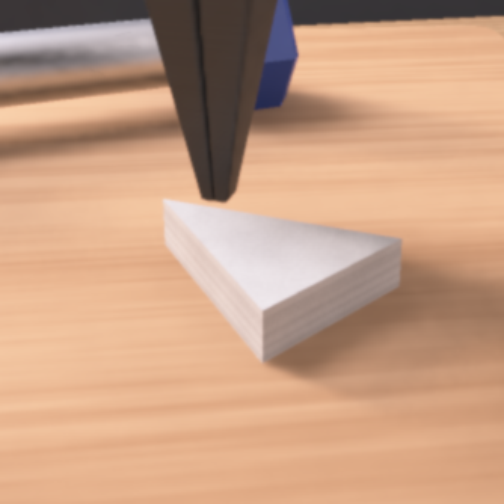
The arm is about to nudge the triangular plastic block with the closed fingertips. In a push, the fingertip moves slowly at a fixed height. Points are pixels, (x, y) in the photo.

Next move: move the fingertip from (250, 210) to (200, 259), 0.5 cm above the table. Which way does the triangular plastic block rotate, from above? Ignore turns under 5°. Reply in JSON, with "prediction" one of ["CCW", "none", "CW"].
{"prediction": "CCW"}
